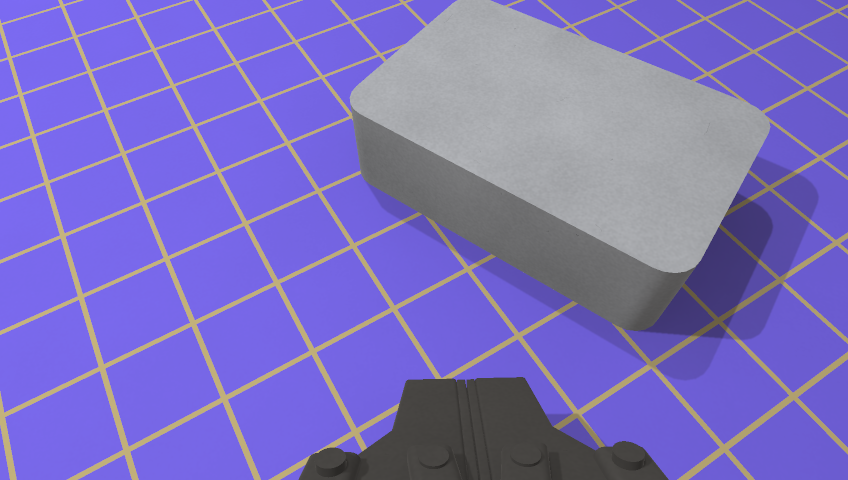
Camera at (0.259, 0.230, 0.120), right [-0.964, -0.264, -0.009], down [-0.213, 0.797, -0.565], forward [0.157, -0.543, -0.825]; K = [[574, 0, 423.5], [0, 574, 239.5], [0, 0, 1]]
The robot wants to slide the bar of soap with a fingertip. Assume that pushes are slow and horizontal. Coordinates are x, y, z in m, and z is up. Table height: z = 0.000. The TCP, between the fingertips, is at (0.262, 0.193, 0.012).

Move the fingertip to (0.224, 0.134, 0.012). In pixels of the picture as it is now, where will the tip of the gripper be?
(674, 204)

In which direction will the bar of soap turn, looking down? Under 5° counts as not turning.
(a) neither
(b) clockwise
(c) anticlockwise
c

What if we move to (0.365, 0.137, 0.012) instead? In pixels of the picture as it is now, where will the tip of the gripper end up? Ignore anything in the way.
(141, 109)

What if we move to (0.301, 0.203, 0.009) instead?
(257, 401)
